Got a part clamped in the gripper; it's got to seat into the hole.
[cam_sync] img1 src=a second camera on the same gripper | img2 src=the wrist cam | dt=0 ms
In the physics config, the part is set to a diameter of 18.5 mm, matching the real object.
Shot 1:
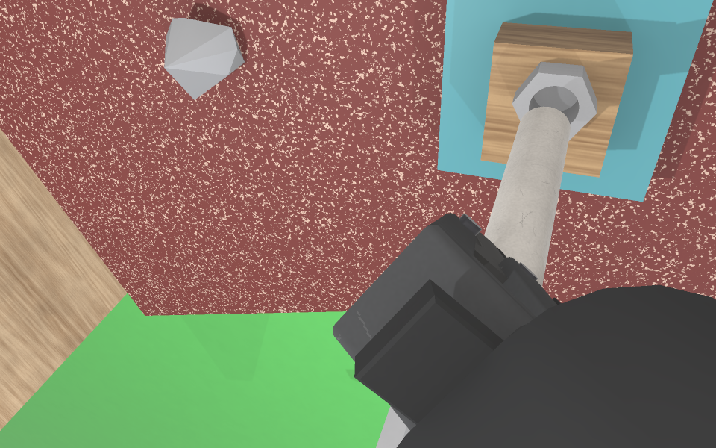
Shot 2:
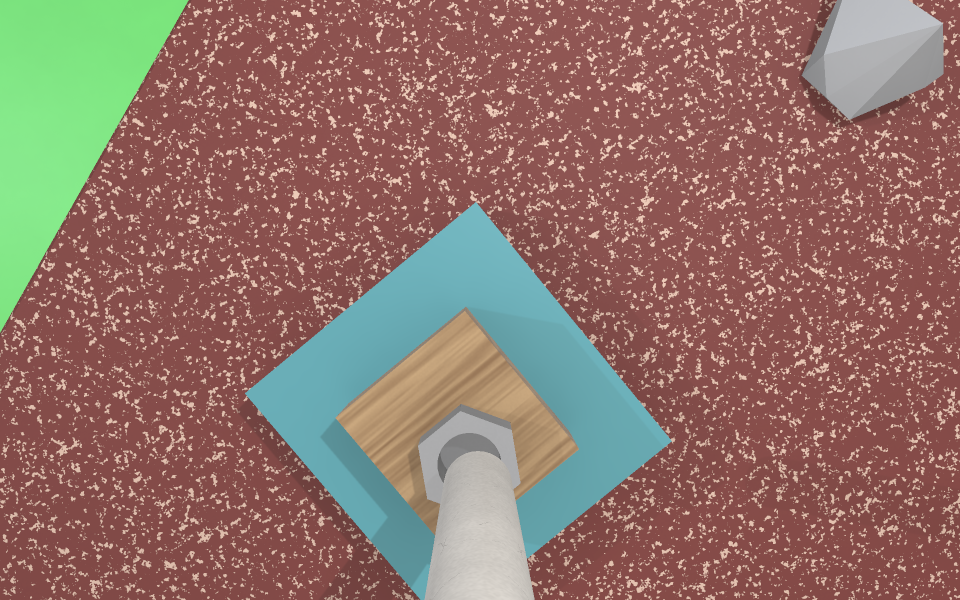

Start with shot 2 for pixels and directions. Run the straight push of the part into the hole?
Not yet. Tilt the part's tail end 2 deg farther from the camera, pivoting on its tip. Shift the part 2.5 mm left. Then slide it straight in.
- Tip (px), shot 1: (544, 128)
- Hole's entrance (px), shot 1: (553, 108)
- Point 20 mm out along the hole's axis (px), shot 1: (549, 132)
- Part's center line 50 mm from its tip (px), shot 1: (524, 209)
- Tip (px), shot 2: (477, 485)
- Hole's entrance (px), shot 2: (469, 464)
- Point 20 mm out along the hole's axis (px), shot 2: (468, 484)
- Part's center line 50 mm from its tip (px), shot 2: (478, 549)
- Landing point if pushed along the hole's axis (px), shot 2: (477, 464)
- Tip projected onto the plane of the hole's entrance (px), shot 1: (549, 104)
